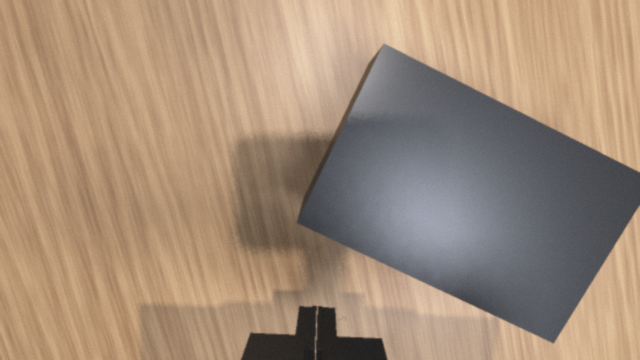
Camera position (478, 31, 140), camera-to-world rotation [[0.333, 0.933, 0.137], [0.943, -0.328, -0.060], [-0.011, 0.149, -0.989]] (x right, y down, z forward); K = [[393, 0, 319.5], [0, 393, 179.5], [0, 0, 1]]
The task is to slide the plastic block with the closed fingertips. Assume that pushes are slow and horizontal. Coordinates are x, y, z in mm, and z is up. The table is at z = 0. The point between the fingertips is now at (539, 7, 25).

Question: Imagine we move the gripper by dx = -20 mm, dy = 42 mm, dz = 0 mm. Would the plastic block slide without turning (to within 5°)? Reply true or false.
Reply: true
